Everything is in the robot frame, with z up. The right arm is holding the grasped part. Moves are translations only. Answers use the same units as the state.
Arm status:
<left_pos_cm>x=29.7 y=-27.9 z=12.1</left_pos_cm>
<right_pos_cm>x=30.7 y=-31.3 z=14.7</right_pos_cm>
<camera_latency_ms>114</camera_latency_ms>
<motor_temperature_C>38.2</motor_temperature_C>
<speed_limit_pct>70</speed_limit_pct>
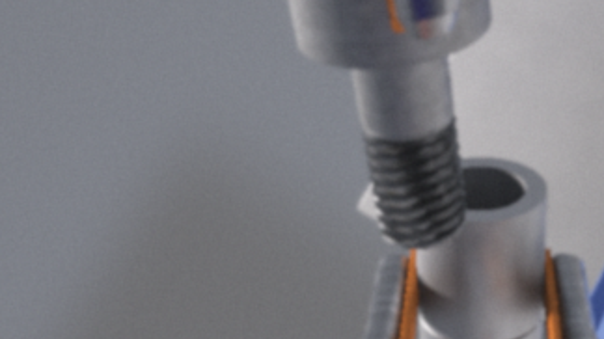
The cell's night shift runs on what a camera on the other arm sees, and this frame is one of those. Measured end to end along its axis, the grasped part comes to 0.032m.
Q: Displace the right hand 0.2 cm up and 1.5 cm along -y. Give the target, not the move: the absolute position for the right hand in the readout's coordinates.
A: x=30.7 y=-32.8 z=14.9
